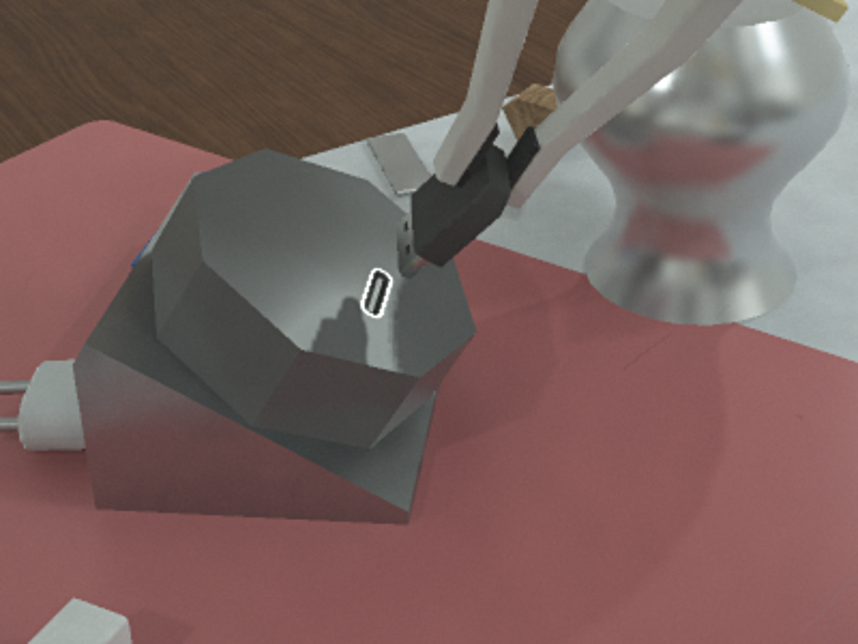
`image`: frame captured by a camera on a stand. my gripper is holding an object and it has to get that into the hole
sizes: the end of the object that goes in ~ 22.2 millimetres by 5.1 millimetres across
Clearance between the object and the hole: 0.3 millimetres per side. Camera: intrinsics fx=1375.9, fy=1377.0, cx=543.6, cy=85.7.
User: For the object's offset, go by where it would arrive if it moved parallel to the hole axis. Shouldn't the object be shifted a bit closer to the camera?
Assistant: Yes
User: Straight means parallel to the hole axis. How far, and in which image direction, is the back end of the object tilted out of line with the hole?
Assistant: 12° to the right
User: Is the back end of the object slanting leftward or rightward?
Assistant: It slants rightward.
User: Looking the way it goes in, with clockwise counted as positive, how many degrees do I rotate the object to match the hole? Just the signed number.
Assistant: +18
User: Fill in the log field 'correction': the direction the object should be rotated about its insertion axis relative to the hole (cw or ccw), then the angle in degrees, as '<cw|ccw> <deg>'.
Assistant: cw 18
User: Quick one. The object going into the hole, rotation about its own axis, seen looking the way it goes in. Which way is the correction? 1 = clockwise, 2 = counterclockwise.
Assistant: 1
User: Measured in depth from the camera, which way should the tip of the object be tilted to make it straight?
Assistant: Toward the camera
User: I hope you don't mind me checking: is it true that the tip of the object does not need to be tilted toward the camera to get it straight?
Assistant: No
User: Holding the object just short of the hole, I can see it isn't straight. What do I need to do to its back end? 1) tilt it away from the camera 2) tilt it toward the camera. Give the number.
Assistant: 1
